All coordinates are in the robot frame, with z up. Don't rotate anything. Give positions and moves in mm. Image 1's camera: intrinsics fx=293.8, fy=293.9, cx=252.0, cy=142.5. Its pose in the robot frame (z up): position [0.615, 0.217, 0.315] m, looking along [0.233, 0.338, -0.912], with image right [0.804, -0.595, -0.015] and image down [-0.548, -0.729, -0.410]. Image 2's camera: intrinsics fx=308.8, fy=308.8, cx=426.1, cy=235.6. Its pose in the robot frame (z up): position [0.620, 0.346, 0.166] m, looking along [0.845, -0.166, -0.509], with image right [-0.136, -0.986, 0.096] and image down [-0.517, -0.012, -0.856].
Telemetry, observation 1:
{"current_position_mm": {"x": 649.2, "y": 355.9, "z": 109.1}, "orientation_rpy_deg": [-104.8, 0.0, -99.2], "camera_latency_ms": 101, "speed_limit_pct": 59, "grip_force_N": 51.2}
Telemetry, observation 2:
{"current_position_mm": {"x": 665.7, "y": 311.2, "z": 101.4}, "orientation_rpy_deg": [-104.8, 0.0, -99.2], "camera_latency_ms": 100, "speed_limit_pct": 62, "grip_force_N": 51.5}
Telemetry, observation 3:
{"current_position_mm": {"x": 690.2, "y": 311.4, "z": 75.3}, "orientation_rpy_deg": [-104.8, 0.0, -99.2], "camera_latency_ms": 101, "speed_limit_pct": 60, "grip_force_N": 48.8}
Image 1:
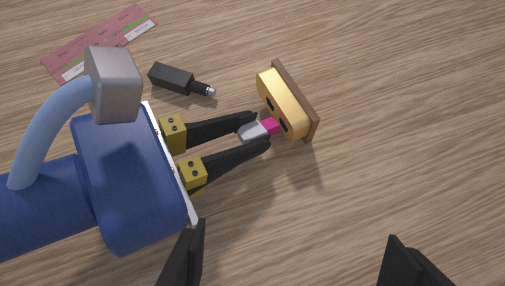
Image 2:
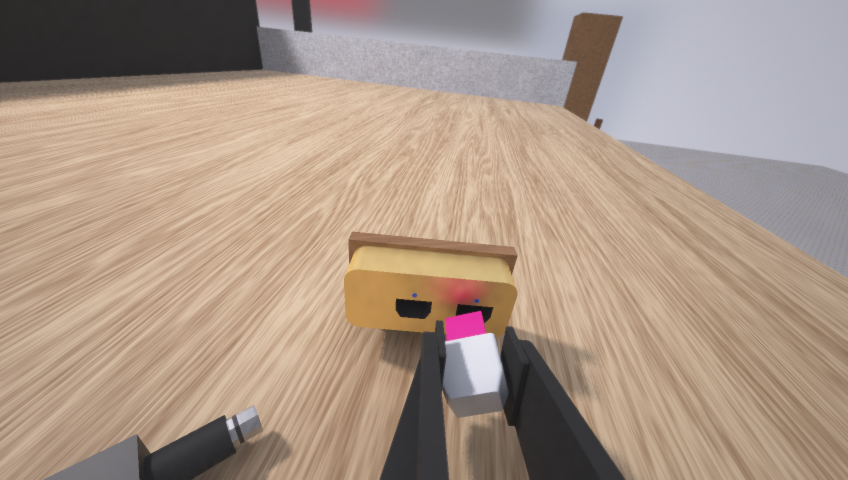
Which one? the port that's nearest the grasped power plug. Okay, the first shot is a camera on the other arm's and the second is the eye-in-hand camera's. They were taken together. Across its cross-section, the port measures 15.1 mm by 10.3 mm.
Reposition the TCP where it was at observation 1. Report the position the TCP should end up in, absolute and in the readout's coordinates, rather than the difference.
{"x": 649.2, "y": 355.9, "z": 109.1}
